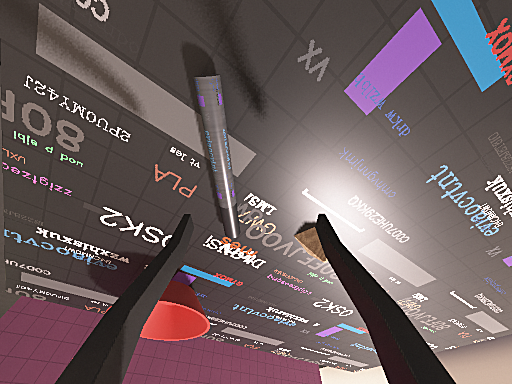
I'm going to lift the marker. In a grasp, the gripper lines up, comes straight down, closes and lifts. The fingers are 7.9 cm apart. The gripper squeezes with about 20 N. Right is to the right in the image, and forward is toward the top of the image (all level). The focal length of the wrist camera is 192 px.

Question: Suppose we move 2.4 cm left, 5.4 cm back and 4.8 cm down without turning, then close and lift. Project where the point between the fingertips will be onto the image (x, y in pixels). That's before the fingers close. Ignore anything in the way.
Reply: [231, 225]

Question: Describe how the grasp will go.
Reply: It's held firmly, and lifts cleanly.

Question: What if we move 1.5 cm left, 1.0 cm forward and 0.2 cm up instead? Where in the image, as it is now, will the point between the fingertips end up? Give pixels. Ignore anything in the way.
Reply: [229, 211]

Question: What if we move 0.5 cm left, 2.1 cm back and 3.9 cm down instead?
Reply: [248, 205]

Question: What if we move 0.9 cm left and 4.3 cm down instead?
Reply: [244, 183]

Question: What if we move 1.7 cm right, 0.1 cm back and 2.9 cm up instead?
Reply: [287, 263]
